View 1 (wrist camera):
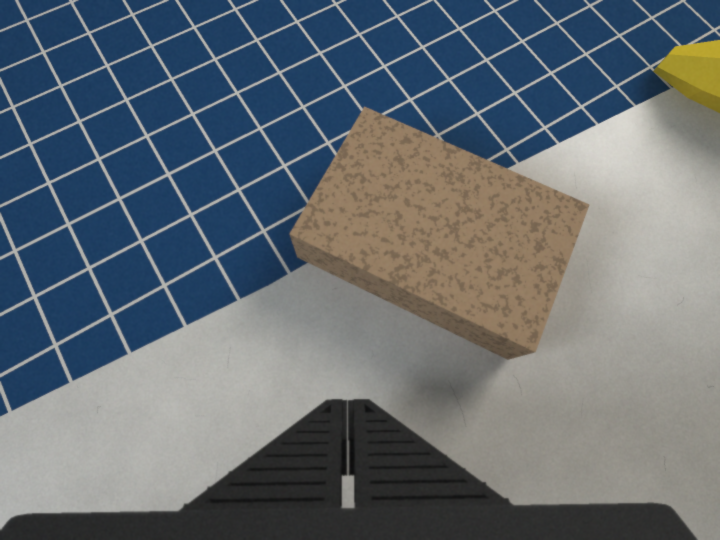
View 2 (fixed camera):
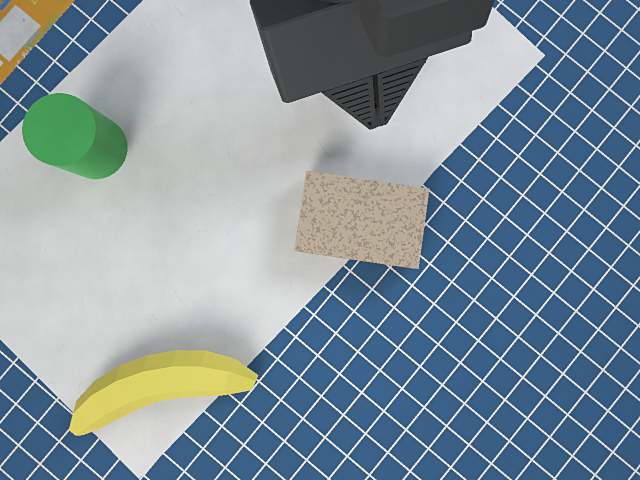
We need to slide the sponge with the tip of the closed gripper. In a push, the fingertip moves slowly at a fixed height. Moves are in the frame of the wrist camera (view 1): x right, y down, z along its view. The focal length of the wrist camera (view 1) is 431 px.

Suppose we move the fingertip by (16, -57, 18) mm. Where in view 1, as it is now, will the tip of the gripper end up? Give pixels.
(391, 243)

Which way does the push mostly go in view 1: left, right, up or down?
up

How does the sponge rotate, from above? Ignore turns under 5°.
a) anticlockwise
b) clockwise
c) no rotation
b

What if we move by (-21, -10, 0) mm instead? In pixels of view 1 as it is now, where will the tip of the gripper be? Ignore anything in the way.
(284, 385)
